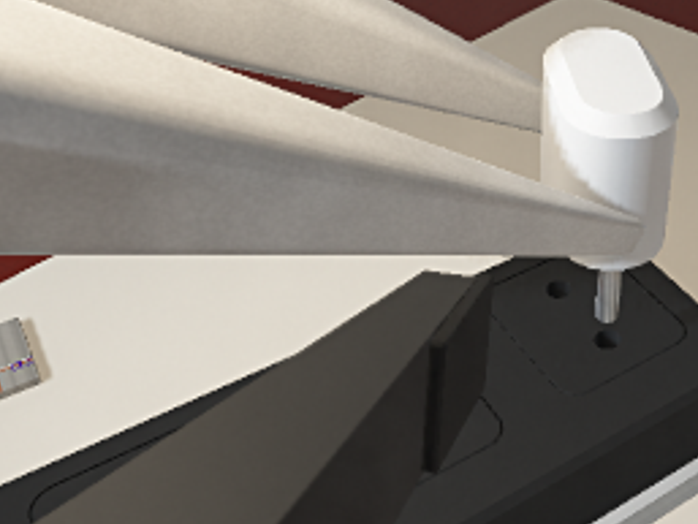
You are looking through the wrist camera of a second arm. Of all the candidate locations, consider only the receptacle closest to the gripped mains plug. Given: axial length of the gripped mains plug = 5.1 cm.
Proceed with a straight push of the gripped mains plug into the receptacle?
Not yet. Tilt the gripped mains plug's top 5° to the left, pivoting on its bottom. Twist it 20° anticlockwise, as seen from its top. Shift the gripped mains plug 3.0 mm to the left and 5.5 mm away from the viewer. Then push it straight in.
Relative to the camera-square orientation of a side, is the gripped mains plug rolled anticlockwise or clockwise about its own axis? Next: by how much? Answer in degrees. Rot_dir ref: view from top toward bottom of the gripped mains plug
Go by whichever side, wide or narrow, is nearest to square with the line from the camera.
16° anticlockwise
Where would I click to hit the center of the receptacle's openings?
(582, 313)
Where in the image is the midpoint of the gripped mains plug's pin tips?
(595, 283)
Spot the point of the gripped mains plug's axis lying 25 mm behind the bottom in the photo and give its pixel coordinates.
(602, 185)
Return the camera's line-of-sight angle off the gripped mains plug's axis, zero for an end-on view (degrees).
47
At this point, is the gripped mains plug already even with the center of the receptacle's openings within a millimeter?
no
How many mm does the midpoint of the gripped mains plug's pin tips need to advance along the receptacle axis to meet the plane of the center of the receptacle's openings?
13.2 mm
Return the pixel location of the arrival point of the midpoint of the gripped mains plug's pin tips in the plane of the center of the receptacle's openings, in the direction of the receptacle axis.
(597, 330)
